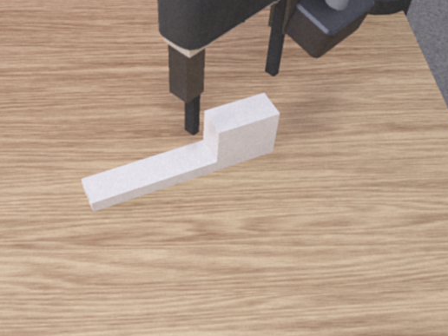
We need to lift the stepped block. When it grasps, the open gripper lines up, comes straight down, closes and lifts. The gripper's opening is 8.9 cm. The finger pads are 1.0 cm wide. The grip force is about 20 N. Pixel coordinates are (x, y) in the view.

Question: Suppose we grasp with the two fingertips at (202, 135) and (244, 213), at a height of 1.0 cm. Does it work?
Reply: Yes.
